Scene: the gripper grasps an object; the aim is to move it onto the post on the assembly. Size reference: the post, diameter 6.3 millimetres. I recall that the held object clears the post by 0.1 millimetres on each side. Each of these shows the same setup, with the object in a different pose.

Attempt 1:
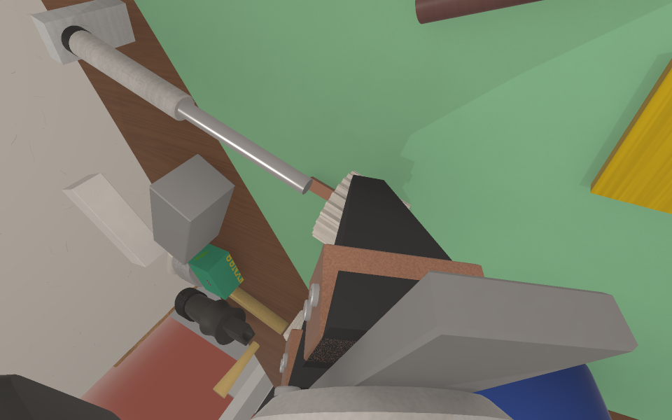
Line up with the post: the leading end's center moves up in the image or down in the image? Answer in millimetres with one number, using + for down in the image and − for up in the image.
0.0
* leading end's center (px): (334, 203)
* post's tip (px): (307, 186)
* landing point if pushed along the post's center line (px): (307, 186)
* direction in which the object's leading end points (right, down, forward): [-0.83, -0.53, 0.15]

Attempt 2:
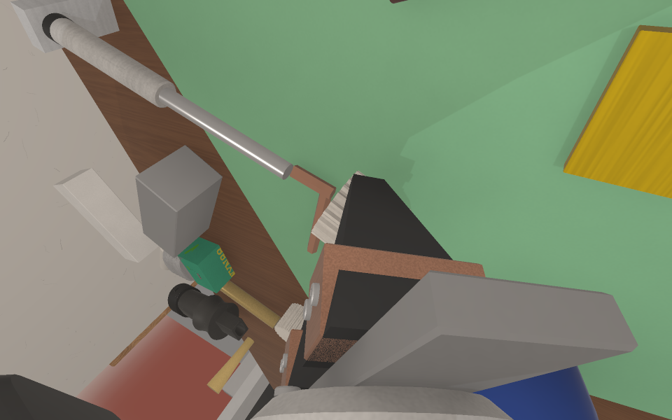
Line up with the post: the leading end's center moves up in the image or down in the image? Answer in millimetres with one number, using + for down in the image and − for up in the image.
-0.1
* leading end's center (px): (335, 201)
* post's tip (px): (287, 172)
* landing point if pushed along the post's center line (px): (287, 172)
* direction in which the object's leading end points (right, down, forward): [-0.80, -0.60, 0.05]

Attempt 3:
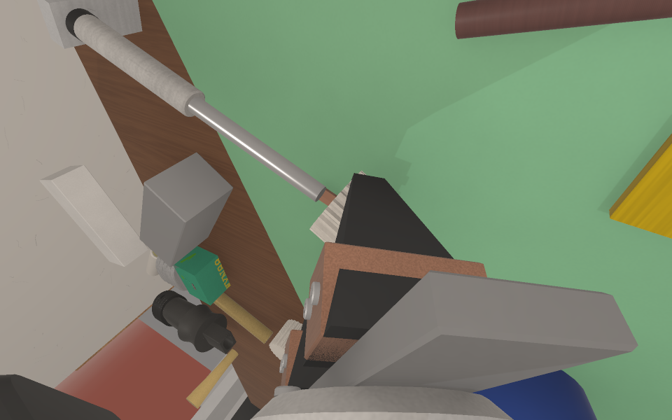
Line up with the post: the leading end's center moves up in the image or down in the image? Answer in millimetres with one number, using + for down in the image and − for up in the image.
1.4
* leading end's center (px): (335, 200)
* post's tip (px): (320, 194)
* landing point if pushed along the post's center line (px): (323, 191)
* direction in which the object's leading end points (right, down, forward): [-0.75, -0.66, 0.01]

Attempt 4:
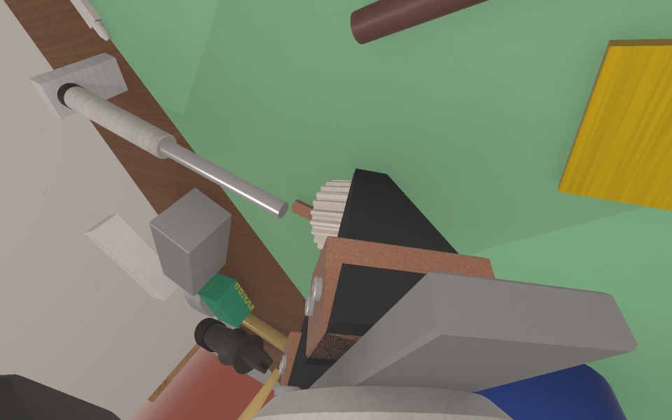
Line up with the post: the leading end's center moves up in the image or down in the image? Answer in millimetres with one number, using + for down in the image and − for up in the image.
6.4
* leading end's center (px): (333, 216)
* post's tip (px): (283, 210)
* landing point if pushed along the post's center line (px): (296, 197)
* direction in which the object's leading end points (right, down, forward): [-0.84, -0.07, 0.53]

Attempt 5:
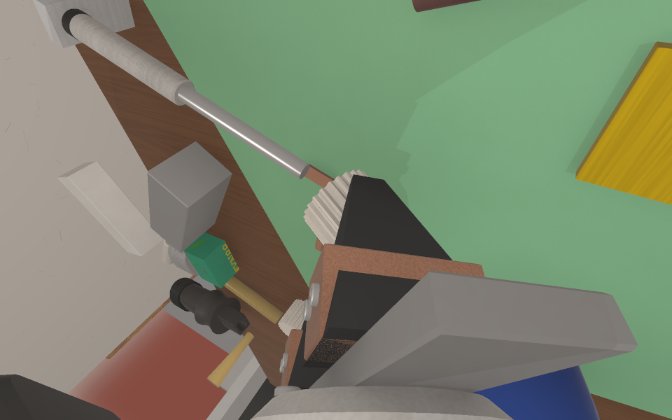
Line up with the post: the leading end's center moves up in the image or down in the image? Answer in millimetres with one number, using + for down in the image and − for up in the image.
-1.7
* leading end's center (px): (335, 197)
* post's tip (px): (304, 171)
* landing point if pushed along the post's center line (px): (301, 175)
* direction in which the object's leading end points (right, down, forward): [-0.60, -0.73, 0.34]

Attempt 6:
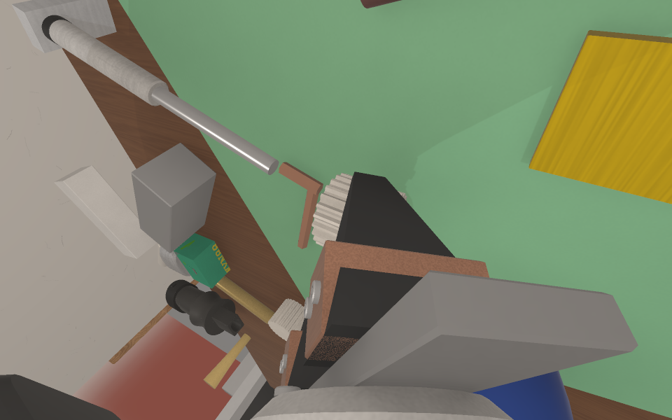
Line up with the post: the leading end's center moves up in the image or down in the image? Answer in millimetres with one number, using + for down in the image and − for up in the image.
-1.1
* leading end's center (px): (332, 209)
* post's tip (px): (273, 167)
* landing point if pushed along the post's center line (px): (271, 169)
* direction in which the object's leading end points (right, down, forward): [-0.86, -0.33, 0.38]
